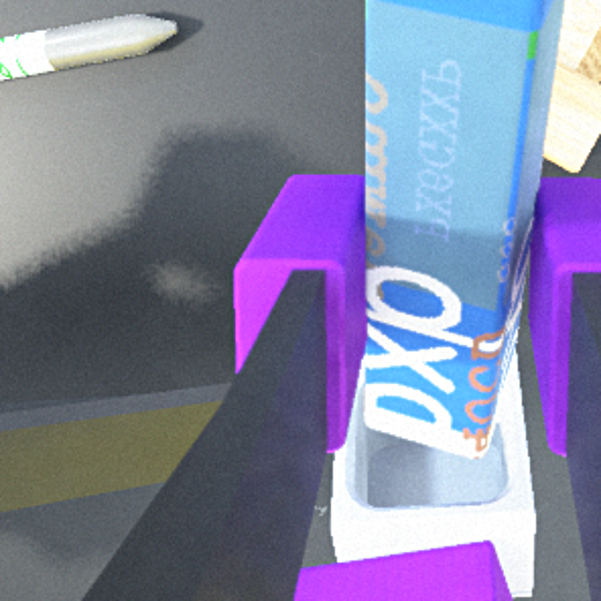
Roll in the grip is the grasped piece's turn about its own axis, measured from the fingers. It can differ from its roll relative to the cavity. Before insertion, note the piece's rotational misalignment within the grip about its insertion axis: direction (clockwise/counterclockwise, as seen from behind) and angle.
Clockwise, 16°
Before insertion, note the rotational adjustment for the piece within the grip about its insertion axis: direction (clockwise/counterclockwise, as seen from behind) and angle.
Counterclockwise, 16°
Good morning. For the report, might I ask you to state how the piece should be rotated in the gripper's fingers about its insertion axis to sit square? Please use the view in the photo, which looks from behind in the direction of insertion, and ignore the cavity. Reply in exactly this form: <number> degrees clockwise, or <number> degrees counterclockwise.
16 degrees counterclockwise
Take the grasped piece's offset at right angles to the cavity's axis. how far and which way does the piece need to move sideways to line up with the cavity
1.8 mm left
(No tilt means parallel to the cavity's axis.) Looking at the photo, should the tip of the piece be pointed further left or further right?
It should be pointed further right.
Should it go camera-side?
No.
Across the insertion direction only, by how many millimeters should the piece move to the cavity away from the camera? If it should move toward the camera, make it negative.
+2.4 mm
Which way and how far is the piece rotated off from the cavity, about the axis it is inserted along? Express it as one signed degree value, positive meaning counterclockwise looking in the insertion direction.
-20°
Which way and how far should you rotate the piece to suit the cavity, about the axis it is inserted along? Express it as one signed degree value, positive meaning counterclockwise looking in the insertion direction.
+20°
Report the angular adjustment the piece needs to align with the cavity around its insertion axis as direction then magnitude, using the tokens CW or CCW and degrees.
CCW 20
